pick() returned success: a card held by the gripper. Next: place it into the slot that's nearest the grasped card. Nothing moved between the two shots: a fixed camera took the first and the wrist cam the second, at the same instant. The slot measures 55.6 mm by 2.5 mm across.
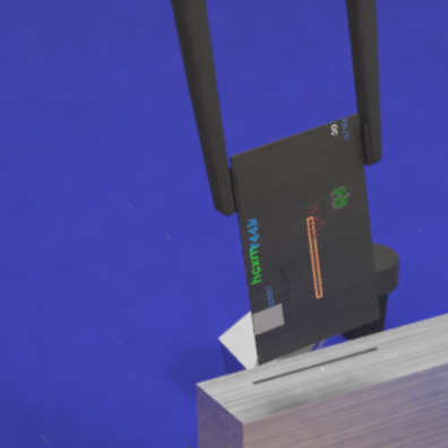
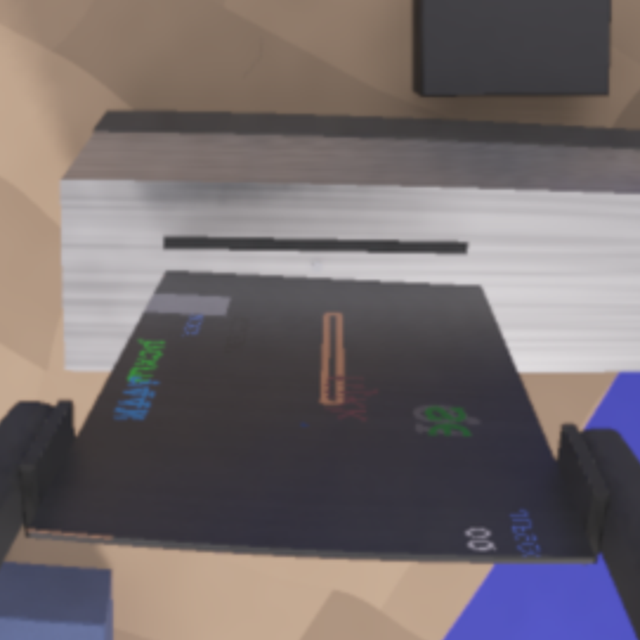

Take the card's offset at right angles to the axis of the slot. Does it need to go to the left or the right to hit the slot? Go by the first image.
left
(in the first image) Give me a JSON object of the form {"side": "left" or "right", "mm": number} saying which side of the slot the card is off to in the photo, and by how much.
{"side": "right", "mm": 1.5}
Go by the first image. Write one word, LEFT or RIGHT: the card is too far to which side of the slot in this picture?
RIGHT
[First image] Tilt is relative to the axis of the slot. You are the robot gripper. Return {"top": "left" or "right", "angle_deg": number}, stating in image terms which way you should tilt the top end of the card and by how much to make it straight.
{"top": "right", "angle_deg": 6}
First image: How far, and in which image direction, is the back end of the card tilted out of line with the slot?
6° to the left
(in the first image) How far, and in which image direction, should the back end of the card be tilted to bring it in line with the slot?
6° to the right
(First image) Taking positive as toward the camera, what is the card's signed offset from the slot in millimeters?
+2.5 mm
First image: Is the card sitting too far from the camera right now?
No
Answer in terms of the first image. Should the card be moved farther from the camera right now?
Yes
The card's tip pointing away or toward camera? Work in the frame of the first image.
away
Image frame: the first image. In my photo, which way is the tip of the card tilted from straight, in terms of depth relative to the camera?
Away from the camera
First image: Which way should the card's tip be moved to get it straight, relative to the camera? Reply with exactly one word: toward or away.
toward
